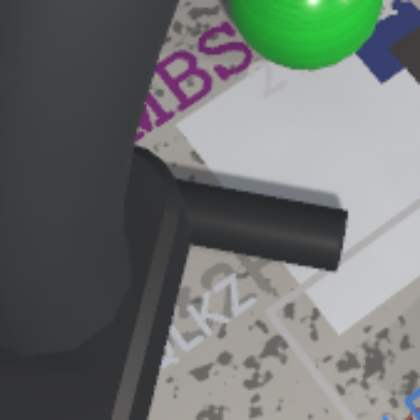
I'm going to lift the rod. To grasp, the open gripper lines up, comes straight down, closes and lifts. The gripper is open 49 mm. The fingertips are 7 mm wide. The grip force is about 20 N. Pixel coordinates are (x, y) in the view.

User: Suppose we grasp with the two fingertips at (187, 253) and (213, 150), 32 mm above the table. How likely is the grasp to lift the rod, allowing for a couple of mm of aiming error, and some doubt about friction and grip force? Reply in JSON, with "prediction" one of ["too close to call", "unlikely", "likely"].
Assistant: {"prediction": "unlikely"}
